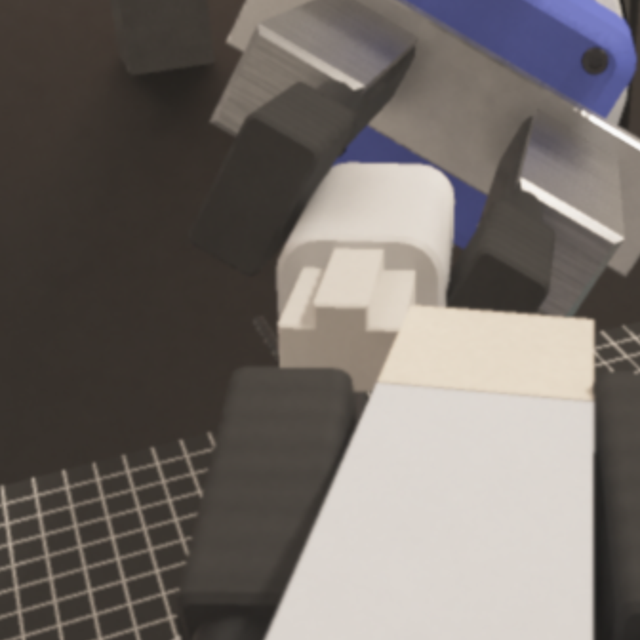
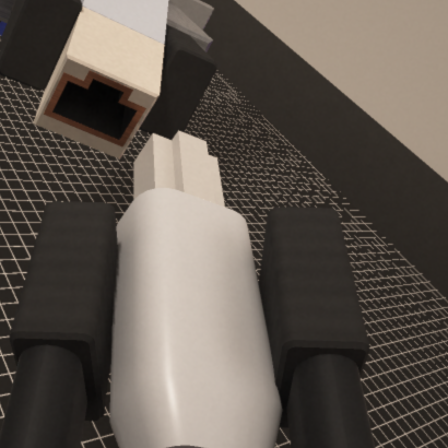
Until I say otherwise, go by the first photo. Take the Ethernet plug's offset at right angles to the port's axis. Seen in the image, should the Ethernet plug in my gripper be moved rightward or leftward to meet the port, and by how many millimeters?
Rightward, 14 mm

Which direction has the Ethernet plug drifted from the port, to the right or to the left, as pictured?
It has drifted to the left.

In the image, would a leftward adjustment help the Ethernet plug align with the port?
No

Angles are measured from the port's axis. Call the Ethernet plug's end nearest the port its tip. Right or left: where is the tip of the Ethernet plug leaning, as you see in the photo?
right

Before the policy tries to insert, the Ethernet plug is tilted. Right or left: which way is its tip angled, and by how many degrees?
Right, 5 degrees

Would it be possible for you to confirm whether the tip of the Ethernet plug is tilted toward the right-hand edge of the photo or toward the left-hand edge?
It is tilted toward the right-hand edge.
